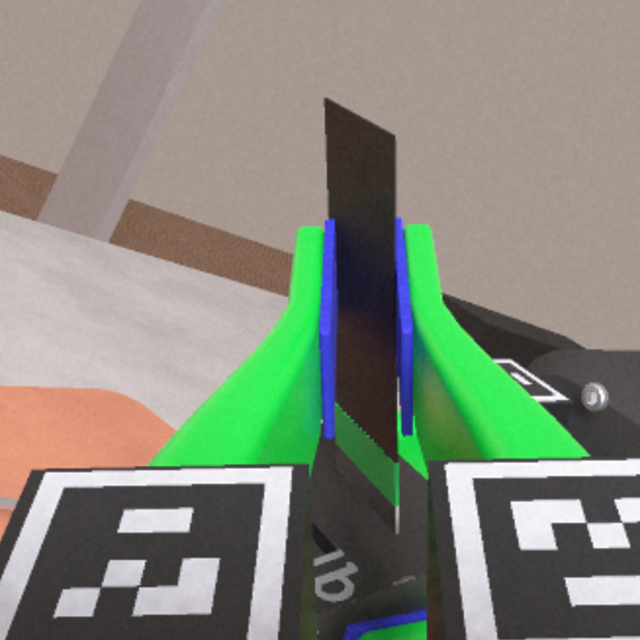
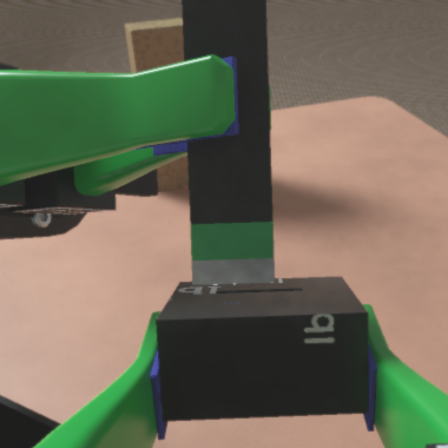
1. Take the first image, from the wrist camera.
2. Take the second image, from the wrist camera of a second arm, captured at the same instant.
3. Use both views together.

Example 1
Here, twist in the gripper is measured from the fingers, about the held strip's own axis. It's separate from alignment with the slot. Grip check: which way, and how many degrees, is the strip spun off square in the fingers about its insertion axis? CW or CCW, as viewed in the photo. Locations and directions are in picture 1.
CCW 30°
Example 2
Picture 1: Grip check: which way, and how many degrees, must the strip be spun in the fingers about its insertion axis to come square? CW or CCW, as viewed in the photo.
CW 30°
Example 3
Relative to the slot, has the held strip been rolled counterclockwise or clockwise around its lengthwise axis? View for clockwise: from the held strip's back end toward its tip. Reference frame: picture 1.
Clockwise
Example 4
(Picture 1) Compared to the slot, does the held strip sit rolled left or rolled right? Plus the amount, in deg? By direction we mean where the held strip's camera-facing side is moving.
Left, 3°
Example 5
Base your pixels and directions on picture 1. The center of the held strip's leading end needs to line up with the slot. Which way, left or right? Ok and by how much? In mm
Left, 7.7 mm
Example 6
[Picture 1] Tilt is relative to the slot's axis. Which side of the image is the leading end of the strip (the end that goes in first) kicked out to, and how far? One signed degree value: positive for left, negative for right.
-7°
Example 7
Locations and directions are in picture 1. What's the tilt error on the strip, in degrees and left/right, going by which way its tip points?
7° right
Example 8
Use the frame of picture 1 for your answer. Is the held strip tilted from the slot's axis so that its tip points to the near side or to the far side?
Far side
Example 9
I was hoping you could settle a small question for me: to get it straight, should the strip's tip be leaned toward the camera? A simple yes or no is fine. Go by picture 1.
Yes
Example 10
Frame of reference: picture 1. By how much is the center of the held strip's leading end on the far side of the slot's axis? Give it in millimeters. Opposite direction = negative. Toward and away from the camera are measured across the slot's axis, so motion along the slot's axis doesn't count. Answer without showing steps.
0.5
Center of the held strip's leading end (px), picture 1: (366, 499)
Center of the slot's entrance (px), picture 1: (300, 514)
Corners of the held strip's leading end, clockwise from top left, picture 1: (336, 469), (340, 467), (399, 532), (395, 534)
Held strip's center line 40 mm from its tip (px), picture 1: (359, 194)
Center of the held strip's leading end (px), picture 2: (233, 283)
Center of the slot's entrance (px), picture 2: (259, 290)
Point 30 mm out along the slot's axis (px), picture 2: (253, 115)
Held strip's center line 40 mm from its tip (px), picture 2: (225, 38)
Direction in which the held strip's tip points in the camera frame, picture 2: [0.03, 1.00, 0.05]
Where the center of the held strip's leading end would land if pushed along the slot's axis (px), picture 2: (234, 299)
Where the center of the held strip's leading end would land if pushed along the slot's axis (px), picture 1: (364, 518)
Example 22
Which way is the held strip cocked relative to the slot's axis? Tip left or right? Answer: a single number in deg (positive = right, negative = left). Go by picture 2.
0
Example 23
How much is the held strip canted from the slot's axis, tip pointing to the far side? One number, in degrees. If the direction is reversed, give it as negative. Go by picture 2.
-8
